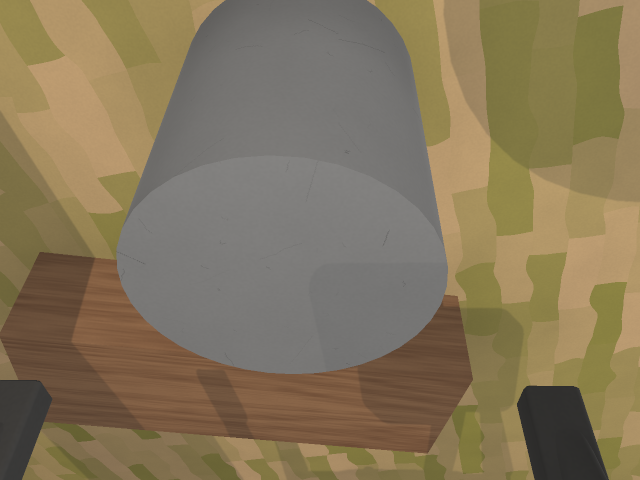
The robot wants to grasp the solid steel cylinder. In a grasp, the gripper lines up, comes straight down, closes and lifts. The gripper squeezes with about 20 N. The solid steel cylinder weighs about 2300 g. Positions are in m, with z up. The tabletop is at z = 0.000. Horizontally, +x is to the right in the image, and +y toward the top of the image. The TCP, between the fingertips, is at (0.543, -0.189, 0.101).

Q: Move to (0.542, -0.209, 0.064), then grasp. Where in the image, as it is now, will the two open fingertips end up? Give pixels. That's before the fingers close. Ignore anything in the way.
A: (120, 302) and (466, 304)

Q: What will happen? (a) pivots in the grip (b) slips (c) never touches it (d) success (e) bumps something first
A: b

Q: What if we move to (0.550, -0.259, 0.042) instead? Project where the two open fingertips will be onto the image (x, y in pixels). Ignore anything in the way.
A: (194, 343) and (452, 346)

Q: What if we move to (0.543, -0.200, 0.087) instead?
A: (88, 358) and (492, 362)
